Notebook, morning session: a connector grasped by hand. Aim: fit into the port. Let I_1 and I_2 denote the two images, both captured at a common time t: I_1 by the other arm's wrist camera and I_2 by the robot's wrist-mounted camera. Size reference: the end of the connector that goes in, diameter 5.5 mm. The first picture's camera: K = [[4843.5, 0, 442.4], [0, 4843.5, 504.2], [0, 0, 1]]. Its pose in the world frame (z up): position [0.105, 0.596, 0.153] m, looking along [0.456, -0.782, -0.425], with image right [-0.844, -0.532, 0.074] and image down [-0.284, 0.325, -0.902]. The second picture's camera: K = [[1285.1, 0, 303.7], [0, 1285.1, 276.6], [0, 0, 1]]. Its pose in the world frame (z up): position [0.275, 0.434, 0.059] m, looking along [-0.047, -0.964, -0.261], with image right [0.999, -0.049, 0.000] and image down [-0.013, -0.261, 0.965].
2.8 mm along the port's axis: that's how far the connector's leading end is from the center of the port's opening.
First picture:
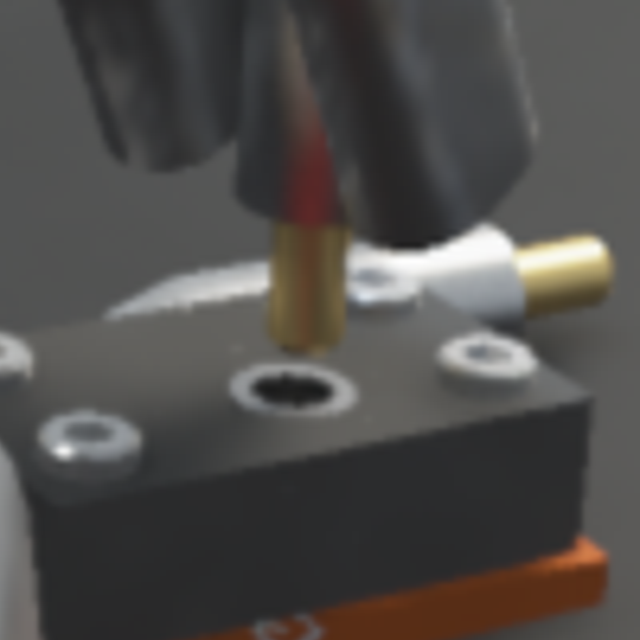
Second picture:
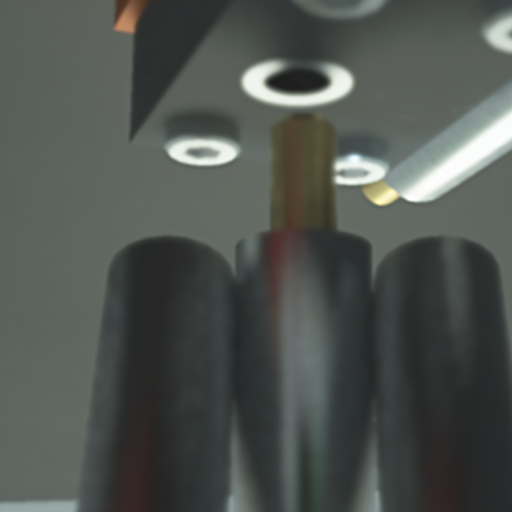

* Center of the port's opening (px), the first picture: [292, 390]
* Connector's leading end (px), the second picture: [303, 121]
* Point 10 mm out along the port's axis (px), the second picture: [297, 196]
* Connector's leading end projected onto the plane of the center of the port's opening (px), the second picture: [303, 90]
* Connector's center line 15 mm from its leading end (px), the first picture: [318, 143]
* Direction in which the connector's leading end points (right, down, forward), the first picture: [-0.08, 0.91, 0.41]
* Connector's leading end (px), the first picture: [303, 345]
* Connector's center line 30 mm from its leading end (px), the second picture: [304, 482]
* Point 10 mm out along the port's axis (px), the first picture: [301, 258]

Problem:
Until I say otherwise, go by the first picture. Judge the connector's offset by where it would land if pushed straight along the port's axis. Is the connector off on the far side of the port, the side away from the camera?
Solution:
Yes

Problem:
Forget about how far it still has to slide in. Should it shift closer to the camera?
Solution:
Yes

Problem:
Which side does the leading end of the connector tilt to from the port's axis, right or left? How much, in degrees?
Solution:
0°
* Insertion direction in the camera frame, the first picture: [-0.07, 0.90, 0.43]
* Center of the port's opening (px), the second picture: [297, 82]
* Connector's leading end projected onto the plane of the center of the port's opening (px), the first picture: [301, 382]

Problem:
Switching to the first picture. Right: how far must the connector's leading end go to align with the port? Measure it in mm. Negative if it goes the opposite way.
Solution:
-1

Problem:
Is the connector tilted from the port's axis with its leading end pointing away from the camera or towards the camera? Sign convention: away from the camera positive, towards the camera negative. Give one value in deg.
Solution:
-1

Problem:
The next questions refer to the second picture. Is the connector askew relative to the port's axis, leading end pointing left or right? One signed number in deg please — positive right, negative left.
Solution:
0

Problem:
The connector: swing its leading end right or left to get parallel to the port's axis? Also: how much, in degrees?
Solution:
0°

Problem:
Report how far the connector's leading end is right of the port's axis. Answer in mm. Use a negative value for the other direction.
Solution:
0

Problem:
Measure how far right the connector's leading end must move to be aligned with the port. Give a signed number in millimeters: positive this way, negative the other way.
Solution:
0
